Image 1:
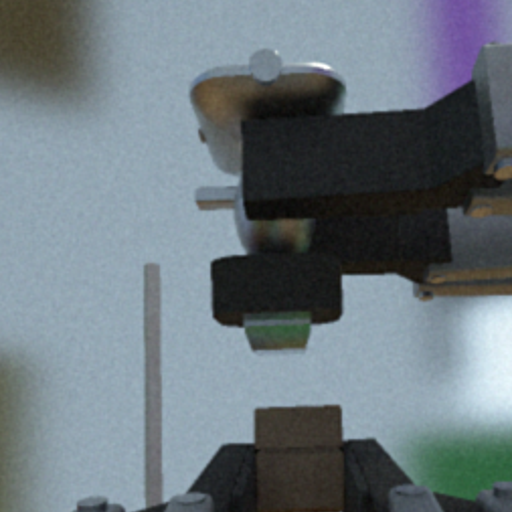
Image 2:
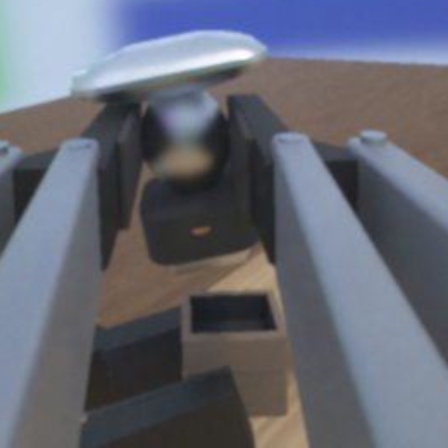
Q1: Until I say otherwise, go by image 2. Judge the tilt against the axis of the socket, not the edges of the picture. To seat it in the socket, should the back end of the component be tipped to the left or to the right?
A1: right
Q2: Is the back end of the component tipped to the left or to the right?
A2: left
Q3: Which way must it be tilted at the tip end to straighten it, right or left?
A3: left
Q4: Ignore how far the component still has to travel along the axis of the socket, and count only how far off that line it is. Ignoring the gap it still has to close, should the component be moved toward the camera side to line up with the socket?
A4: Yes
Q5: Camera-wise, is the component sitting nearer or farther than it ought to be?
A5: farther
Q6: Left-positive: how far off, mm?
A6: 5.7 mm
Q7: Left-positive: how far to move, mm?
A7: -5.7 mm
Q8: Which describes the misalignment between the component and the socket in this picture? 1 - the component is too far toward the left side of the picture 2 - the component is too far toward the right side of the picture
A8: 1
